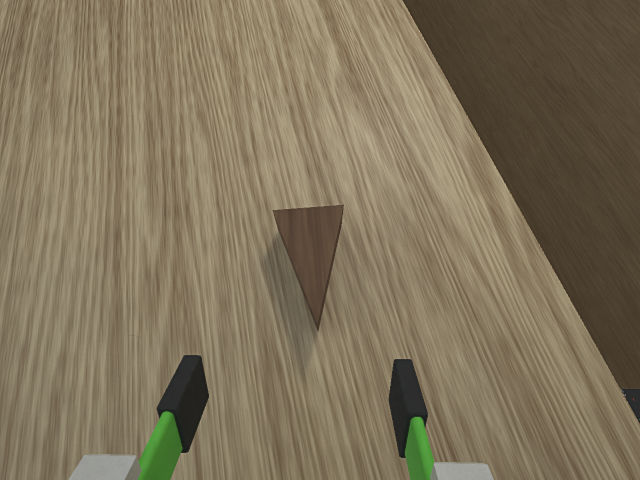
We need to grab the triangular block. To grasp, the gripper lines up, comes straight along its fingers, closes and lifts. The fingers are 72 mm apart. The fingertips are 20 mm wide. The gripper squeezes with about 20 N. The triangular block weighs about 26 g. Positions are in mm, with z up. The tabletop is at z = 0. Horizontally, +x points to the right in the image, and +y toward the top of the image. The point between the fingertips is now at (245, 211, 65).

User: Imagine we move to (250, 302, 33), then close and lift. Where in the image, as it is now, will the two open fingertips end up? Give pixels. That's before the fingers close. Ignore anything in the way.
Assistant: (252, 212) and (374, 213)

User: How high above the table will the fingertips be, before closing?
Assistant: 33 mm

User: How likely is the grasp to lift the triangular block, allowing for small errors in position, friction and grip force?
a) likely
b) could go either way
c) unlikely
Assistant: b

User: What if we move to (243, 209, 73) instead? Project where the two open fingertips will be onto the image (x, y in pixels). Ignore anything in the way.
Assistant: (193, 380) and (390, 384)
